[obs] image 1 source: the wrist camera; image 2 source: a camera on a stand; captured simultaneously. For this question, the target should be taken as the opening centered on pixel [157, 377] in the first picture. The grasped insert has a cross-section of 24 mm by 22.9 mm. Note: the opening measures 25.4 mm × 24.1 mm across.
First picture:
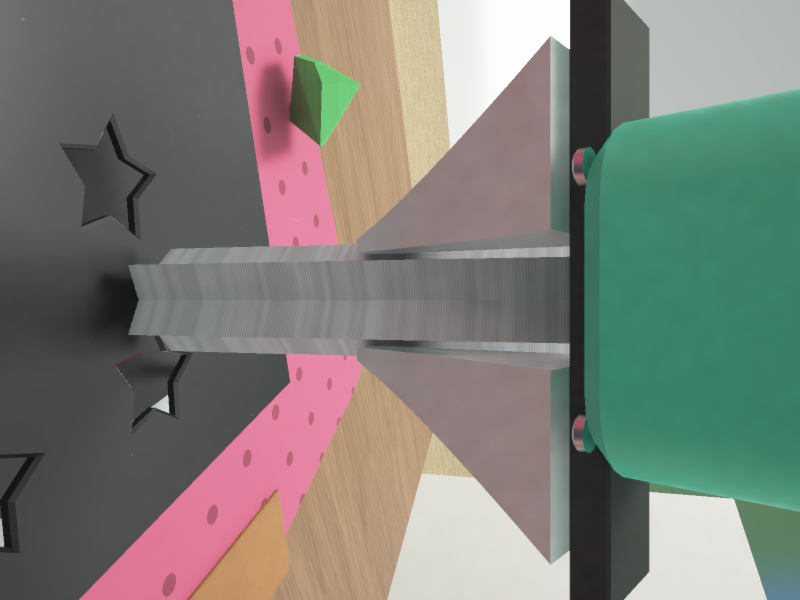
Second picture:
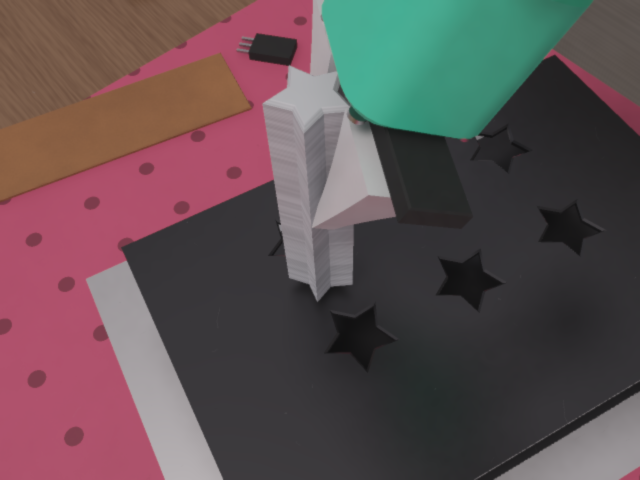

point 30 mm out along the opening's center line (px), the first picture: (270, 381)
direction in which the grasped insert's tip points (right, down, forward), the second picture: [0.03, 0.52, 0.85]

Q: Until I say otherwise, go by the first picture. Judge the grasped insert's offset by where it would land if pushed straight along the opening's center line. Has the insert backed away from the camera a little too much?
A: No
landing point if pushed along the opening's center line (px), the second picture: (322, 278)
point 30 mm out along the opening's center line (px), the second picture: (296, 197)

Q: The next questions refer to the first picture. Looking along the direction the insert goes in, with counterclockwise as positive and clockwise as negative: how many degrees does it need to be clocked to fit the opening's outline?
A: 18°

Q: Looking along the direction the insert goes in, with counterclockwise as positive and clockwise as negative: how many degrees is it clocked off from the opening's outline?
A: -18°
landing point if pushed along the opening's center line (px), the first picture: (142, 299)
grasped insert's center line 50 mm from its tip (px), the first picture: (362, 299)
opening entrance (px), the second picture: (301, 240)
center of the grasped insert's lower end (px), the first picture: (155, 299)
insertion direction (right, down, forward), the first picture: [-0.96, 0.00, 0.26]
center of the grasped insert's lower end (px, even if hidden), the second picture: (322, 273)
